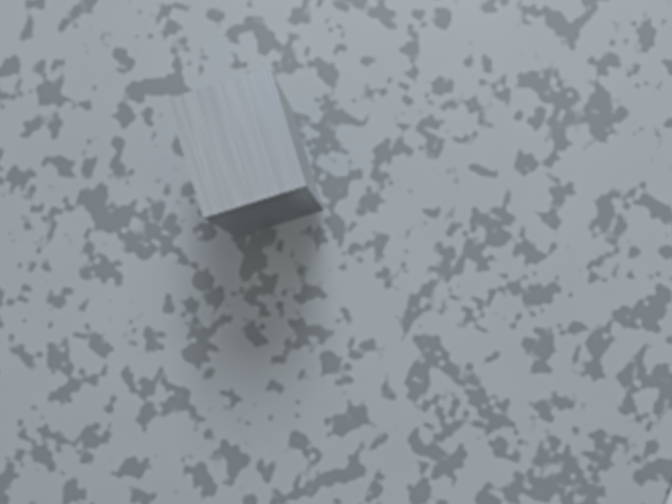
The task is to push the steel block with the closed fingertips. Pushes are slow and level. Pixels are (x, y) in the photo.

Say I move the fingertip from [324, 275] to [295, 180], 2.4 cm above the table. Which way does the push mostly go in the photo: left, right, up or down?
up

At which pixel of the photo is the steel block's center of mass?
[251, 159]

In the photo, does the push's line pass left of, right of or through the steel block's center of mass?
Right of it

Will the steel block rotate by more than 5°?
Yes
